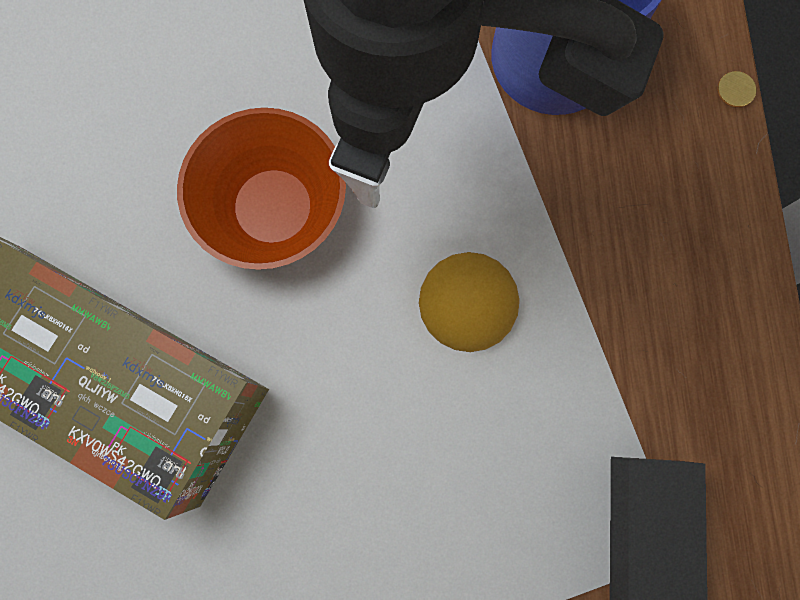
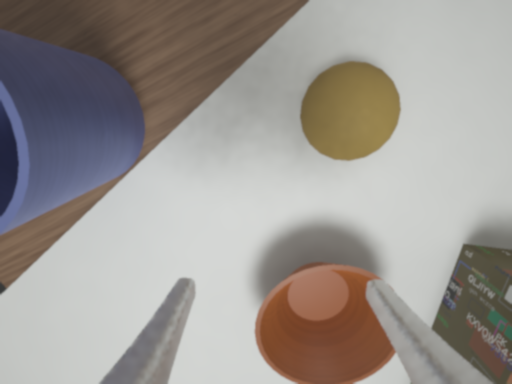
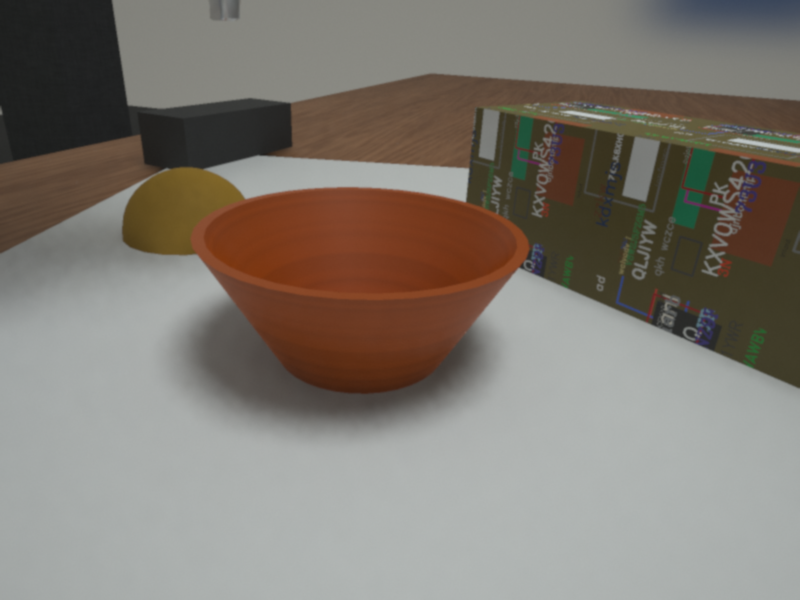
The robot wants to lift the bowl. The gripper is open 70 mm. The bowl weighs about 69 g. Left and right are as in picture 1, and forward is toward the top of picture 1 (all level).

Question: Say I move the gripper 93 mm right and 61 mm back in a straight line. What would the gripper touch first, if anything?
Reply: Nothing
